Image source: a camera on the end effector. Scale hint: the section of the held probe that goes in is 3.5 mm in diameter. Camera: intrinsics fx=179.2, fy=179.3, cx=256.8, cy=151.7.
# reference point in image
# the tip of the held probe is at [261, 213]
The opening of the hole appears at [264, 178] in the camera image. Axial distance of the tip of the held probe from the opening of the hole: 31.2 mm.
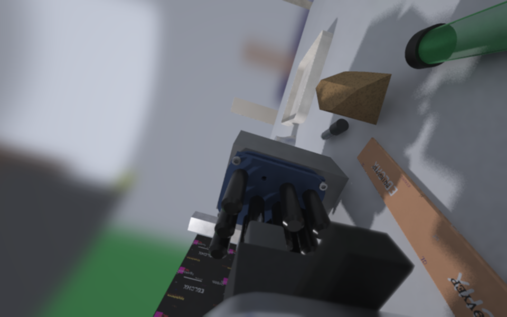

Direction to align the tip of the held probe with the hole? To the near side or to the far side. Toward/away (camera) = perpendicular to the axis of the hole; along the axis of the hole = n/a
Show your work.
Tip at [261, 213], hole at [264, 178]
Gap along the axis ≈ 31.2 mm
Pushed straight in, it lands at [262, 186]
Its miss has a component of 7.4 px to the far side
Scale that way ≈ 1.14 px/mm
Offset = 7.4 / 1.14 = 6.5 mm
So: Near side

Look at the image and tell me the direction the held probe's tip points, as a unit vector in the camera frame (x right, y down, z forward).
[0.11, -0.38, 0.92]

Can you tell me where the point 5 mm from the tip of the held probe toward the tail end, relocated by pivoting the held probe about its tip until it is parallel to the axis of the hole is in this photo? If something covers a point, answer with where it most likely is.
[260, 218]
